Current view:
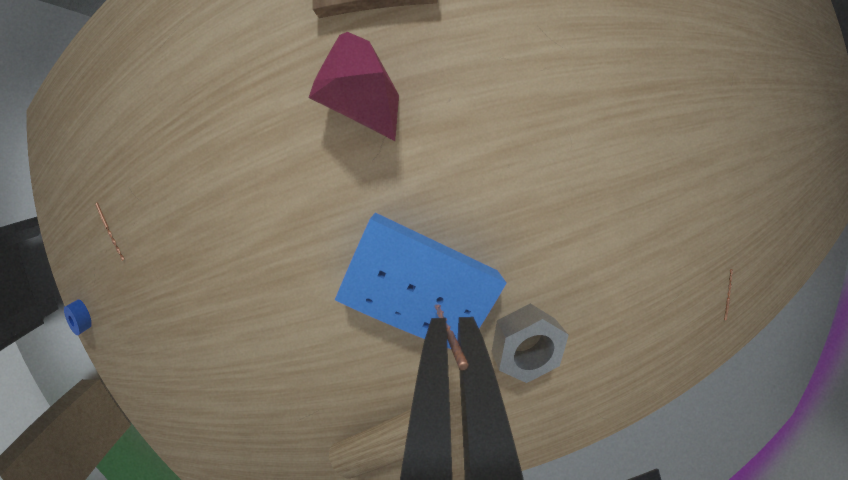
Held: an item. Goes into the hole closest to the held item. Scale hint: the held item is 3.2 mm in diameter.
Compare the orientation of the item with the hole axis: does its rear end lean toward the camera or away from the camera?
Toward
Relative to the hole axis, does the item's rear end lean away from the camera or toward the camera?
Toward
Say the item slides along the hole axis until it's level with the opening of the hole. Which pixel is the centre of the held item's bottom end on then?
x=436, y=301
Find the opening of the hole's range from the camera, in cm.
15.3 cm
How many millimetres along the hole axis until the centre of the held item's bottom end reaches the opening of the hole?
5 mm
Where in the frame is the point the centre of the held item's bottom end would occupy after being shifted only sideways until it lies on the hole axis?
x=440, y=304
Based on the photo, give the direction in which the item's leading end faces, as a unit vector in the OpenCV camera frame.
[-0.12, -0.13, 0.98]
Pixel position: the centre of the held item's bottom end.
x=437, y=305
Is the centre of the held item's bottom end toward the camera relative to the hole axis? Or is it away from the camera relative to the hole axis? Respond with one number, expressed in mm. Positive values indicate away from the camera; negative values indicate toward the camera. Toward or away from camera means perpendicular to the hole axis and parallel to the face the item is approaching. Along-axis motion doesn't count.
0
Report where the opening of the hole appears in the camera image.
x=440, y=300
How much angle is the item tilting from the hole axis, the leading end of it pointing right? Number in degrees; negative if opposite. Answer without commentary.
-6
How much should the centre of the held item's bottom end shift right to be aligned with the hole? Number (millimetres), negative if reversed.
2
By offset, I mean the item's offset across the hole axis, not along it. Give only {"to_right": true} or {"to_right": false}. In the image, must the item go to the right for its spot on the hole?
{"to_right": true}
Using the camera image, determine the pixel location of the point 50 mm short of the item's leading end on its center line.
x=460, y=359
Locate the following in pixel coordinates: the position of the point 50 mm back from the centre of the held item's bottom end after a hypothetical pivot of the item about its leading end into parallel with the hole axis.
x=447, y=370
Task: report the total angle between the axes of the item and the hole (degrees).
7°
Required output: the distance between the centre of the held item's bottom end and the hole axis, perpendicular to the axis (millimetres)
2 mm
